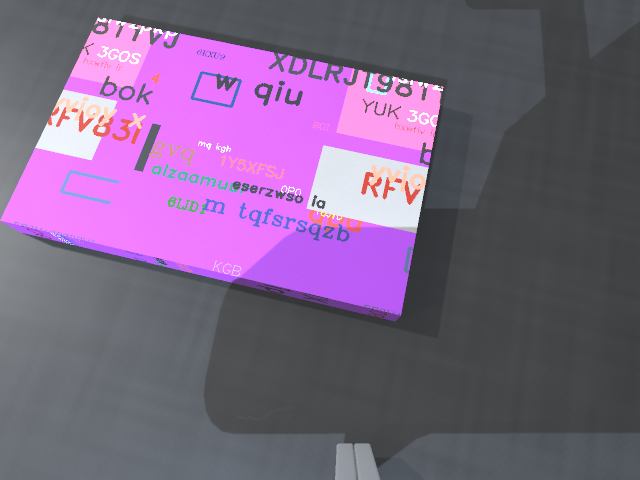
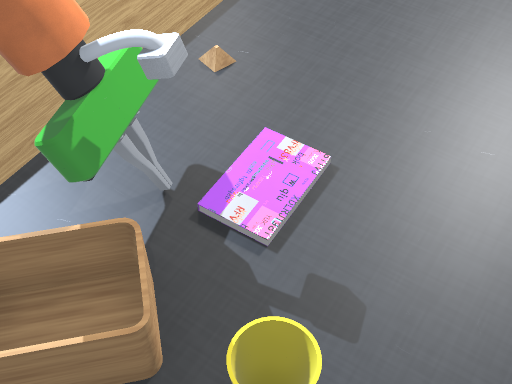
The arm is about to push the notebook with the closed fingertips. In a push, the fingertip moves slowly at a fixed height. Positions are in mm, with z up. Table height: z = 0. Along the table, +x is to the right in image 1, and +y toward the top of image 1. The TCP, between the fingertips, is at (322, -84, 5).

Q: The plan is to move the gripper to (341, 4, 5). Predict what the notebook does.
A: It slides, and turns counterclockwise by about 30° (seen from above).

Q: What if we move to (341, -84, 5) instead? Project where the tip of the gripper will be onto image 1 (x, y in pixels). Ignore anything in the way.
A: (422, 463)
